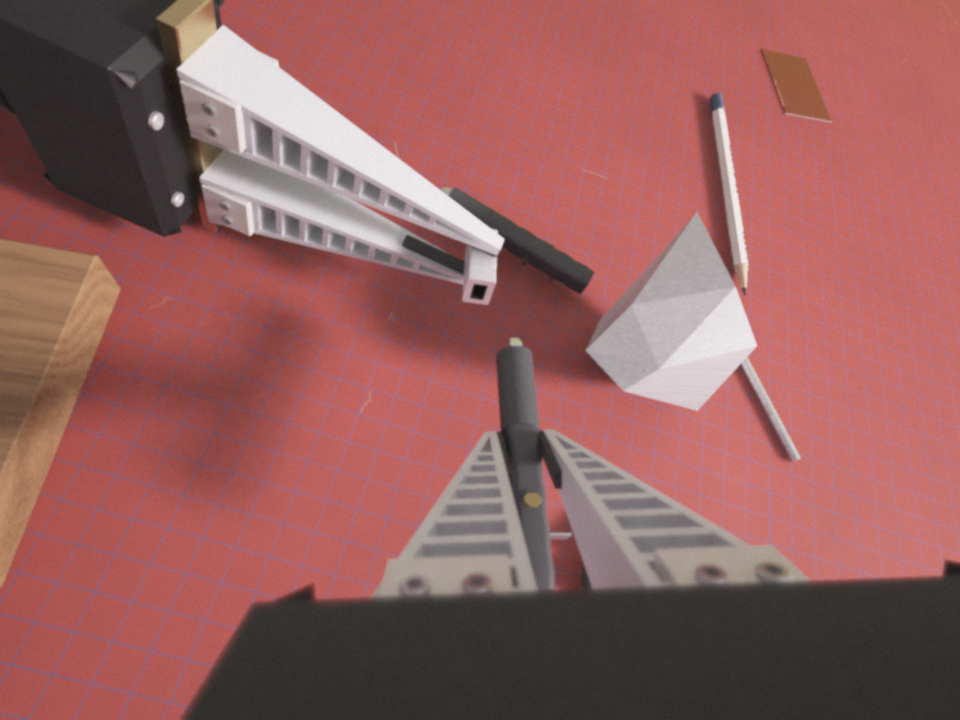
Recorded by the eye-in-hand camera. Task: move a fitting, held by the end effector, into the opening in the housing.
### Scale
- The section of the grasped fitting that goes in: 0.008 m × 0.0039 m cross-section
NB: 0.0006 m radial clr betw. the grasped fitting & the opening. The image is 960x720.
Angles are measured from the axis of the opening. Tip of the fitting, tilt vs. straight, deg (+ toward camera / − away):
-3°
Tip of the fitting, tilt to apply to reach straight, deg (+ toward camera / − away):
3°
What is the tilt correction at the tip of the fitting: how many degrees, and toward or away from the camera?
3° toward the camera
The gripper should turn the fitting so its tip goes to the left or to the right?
So the tip goes to the right.
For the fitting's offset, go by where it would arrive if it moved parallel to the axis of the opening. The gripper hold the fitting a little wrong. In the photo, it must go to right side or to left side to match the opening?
Left side
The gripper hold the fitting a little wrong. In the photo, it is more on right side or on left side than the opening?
Right side
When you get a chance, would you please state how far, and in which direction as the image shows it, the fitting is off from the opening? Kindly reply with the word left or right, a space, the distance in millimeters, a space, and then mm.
right 12.2 mm
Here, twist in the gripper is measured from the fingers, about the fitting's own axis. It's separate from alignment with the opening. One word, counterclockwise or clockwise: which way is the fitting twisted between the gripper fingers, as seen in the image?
clockwise
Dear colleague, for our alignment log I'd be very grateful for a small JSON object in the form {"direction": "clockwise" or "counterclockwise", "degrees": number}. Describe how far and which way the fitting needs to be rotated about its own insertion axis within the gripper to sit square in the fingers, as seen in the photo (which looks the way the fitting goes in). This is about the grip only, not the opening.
{"direction": "counterclockwise", "degrees": 10}
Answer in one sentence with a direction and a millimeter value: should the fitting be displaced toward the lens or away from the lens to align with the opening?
It should be displaced 2.9 mm toward the lens.
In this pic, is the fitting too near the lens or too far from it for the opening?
Too far
